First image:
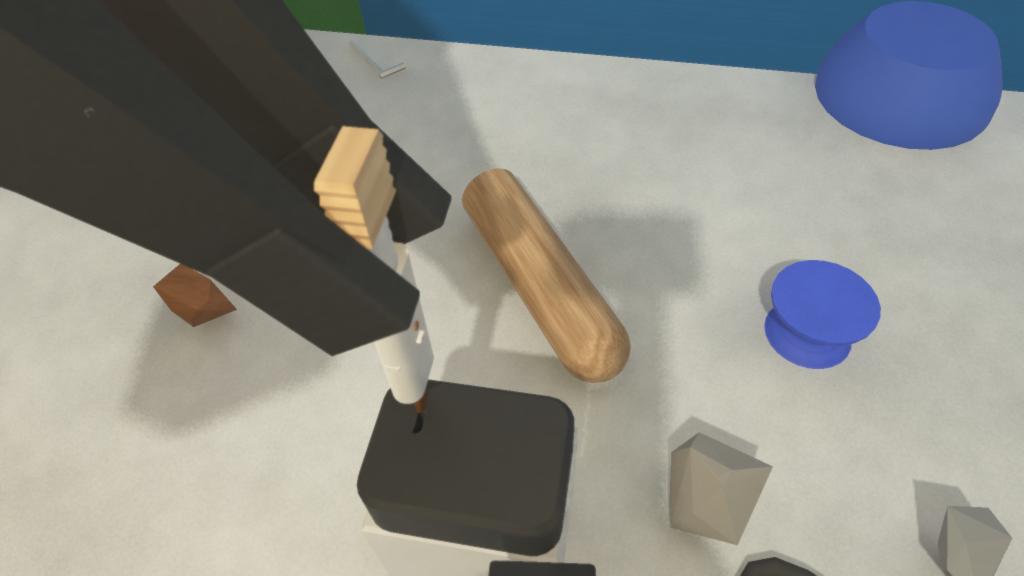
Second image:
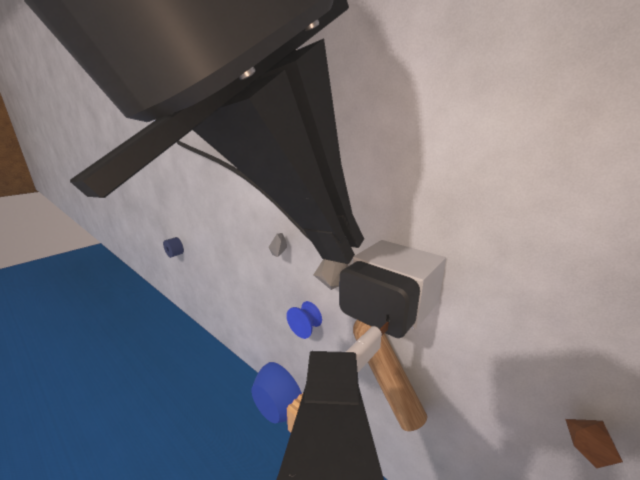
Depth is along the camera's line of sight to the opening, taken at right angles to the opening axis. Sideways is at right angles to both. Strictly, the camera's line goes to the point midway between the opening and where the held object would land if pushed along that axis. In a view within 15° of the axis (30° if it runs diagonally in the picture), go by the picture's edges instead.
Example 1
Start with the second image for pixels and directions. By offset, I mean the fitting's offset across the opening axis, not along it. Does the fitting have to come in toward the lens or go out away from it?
in

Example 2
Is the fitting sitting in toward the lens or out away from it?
out
